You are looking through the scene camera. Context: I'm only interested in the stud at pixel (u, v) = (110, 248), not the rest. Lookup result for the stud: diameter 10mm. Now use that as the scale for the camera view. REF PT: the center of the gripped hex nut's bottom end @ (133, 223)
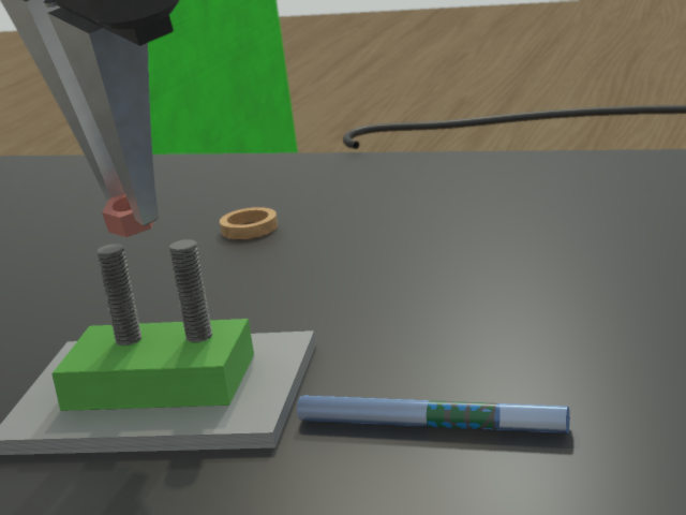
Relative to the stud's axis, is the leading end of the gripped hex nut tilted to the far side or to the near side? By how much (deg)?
10° to the far side

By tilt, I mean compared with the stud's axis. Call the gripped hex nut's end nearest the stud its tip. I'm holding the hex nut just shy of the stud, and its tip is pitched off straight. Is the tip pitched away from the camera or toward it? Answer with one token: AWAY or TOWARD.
AWAY

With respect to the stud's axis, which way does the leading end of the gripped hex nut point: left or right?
Right

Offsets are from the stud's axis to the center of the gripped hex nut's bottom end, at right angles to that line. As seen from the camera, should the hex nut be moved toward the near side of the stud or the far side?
near

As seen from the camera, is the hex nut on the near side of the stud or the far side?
far

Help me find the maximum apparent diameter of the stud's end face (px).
28

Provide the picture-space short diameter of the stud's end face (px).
9

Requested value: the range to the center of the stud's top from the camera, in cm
44.6 cm

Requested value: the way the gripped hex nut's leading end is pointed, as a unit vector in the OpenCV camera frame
[0.18, 0.83, 0.53]

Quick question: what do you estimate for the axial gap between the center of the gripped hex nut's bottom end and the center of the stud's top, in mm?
6.3

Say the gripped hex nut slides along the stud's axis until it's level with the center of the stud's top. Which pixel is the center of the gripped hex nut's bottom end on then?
(136, 240)
